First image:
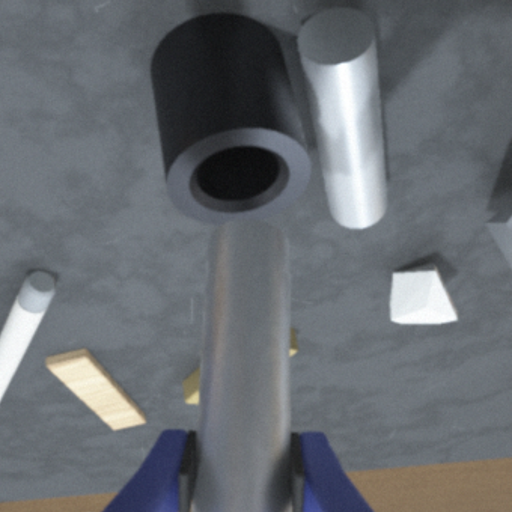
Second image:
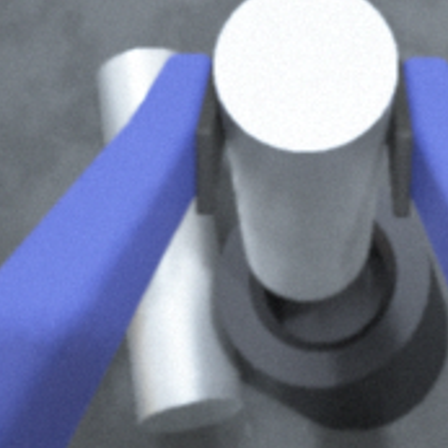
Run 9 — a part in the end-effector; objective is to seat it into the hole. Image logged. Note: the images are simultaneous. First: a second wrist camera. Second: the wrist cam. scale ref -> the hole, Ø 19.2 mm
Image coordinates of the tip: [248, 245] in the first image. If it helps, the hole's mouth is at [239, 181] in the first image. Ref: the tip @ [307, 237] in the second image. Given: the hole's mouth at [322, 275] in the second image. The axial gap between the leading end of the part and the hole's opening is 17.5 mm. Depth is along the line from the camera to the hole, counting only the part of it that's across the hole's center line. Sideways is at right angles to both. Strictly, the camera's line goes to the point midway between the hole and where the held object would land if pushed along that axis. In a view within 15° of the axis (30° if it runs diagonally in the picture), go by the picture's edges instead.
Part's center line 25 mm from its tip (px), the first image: [246, 344]
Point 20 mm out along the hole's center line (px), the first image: [254, 254]
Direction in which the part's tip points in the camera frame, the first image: [0.00, -0.87, 0.49]
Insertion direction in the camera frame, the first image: [-0.18, -0.89, 0.43]
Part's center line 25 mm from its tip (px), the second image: [306, 184]
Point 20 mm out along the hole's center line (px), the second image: [298, 233]
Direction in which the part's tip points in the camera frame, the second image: [-0.05, 0.46, 0.89]
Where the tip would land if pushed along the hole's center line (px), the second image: [327, 273]
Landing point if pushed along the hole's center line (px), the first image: [236, 182]
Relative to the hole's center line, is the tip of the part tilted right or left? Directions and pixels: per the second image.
Left
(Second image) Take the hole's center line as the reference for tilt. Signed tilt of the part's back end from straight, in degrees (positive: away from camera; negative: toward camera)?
-8°
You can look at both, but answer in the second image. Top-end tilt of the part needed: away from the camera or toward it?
The top end needs tilting 8° away from the camera.
